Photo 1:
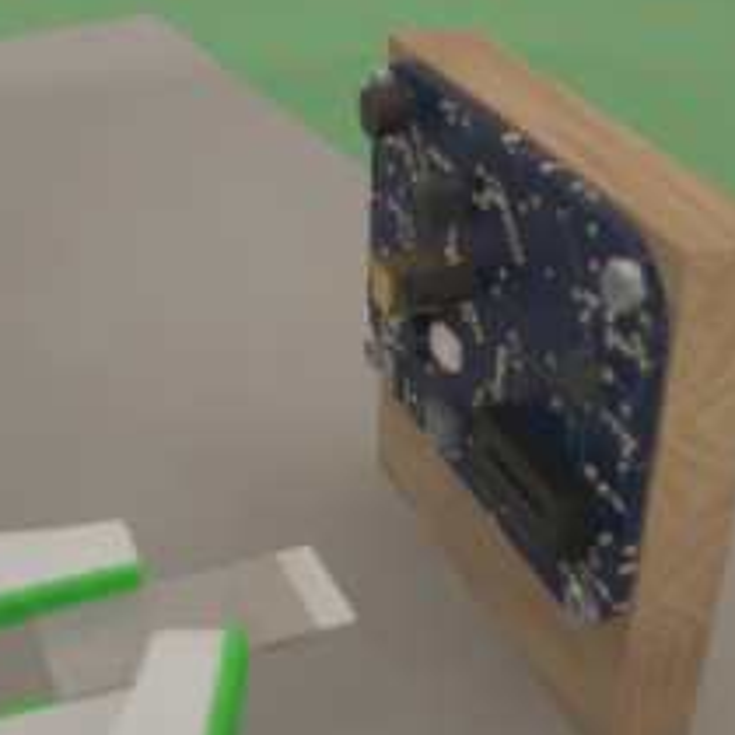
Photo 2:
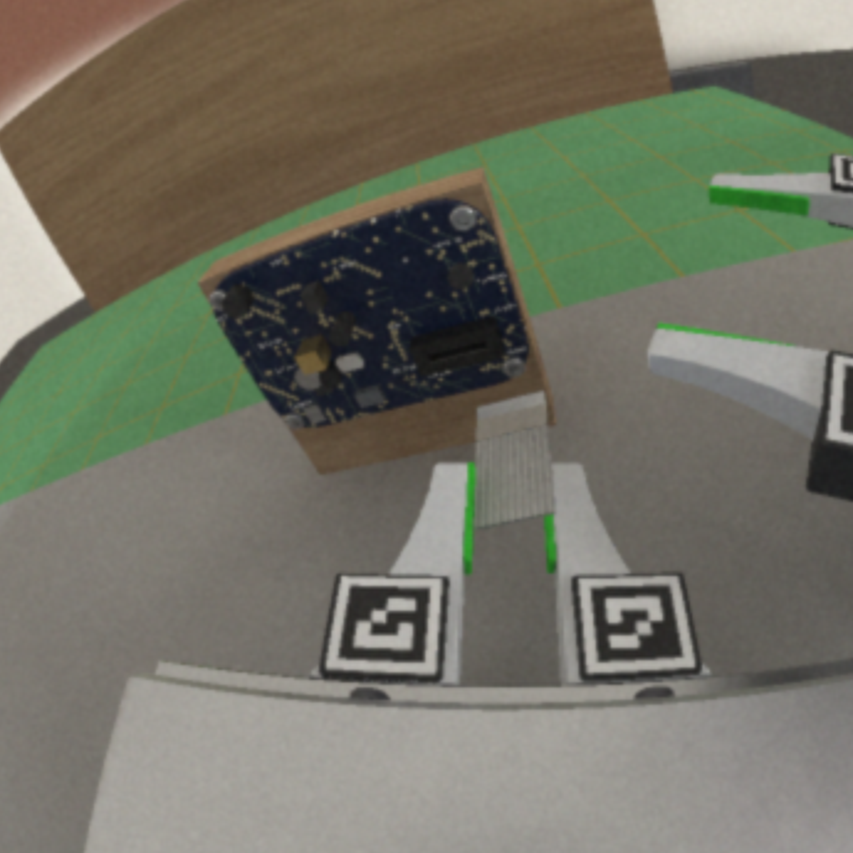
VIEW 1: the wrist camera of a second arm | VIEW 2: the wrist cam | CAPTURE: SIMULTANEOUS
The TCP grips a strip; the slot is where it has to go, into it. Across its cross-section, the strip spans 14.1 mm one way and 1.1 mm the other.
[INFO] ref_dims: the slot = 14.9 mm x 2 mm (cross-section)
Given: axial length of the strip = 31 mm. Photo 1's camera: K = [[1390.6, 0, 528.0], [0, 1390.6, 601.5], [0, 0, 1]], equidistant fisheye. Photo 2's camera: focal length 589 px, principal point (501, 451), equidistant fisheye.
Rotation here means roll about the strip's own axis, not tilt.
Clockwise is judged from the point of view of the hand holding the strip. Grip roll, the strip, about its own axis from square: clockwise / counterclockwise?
counterclockwise

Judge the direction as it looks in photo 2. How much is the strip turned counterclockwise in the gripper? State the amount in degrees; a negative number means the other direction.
+18

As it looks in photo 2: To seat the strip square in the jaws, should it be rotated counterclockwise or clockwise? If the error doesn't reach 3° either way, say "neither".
clockwise
